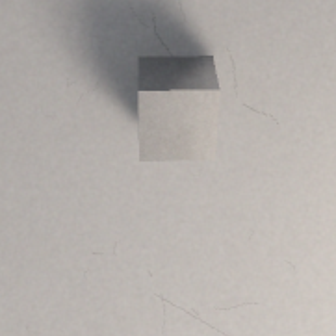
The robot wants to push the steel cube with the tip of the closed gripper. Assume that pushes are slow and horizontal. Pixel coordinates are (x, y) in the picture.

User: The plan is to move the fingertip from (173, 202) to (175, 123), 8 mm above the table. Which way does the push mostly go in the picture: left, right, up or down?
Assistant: up

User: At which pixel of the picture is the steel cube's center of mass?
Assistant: (176, 108)

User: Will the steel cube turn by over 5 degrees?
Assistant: No
